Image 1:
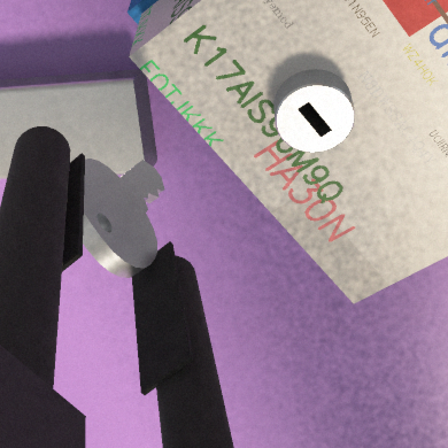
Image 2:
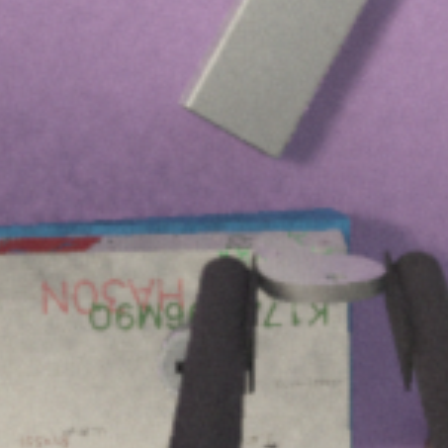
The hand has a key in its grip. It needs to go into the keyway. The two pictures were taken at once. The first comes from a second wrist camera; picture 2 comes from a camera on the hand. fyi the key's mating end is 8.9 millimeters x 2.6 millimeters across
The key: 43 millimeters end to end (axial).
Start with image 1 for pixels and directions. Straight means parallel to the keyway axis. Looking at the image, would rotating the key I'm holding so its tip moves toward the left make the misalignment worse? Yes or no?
No
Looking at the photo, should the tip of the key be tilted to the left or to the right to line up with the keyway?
To the left.
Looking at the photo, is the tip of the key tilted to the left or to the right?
To the right.
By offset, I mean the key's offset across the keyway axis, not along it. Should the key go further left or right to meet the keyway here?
right
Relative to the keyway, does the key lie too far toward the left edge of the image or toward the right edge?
It lies too far toward the left edge.
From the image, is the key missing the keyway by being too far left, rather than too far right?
Yes
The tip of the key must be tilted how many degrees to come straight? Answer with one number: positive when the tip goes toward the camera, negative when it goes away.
+18°
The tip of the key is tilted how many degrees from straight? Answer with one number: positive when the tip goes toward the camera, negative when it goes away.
-18°
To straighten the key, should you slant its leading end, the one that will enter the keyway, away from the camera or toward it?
toward
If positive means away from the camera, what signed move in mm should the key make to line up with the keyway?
-5.5 mm
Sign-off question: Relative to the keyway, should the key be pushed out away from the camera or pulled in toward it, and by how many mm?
In toward the camera, 5.5 mm
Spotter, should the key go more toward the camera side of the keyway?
Yes
